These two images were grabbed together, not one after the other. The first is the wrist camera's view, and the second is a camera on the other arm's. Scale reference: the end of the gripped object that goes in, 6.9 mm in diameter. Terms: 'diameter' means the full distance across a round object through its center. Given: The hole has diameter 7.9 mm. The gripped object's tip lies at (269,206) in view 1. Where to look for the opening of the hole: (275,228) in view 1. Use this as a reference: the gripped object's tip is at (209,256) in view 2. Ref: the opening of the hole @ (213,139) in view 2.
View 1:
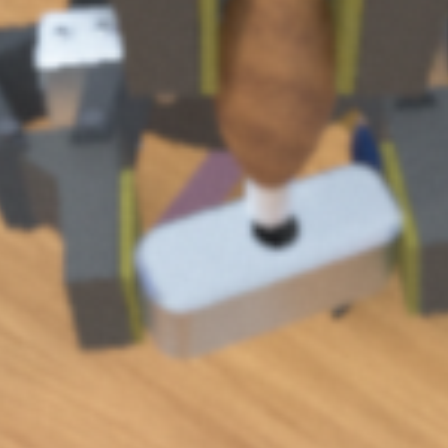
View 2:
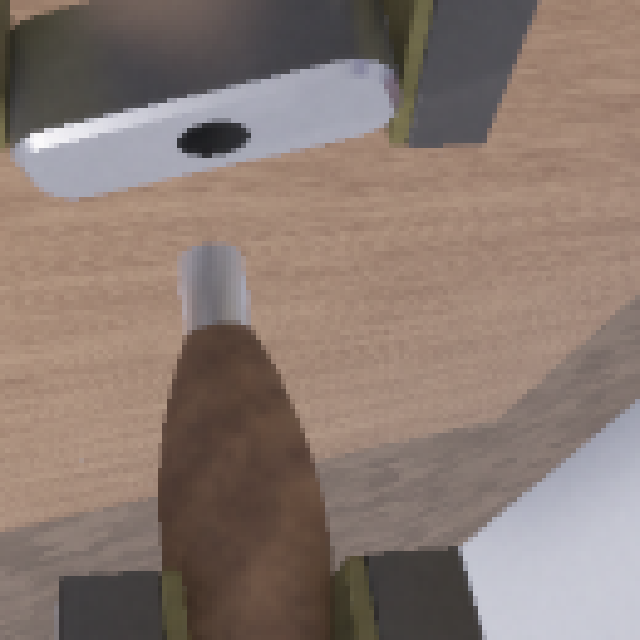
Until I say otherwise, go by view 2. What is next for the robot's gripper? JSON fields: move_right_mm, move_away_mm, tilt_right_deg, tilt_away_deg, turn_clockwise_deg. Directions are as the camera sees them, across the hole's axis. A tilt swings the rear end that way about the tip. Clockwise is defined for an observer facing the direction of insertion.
{"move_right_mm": 2.0, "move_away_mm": -3.9, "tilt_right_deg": 0, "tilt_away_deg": 0, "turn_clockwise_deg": 0}
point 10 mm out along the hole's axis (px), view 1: (277,190)
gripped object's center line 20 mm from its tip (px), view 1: (272,119)
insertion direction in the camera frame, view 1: [0.02, 0.66, 0.75]
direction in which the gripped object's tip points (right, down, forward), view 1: [0.02, 0.66, 0.75]
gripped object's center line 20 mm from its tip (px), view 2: (232,442)
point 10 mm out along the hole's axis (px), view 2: (224,223)
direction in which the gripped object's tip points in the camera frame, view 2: [-0.08, -0.87, 0.49]
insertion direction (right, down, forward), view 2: [-0.08, -0.87, 0.49]
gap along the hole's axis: 11.8 mm
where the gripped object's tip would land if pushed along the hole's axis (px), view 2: (197,157)
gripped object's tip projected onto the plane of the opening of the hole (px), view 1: (267,251)
